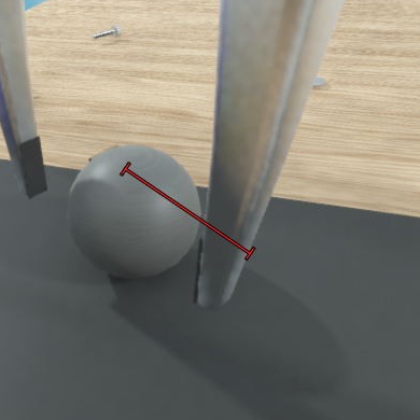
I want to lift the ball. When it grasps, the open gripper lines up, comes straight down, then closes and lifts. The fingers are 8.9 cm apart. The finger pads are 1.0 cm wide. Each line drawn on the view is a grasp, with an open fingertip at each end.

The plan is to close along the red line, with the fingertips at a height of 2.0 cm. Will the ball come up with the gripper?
No.
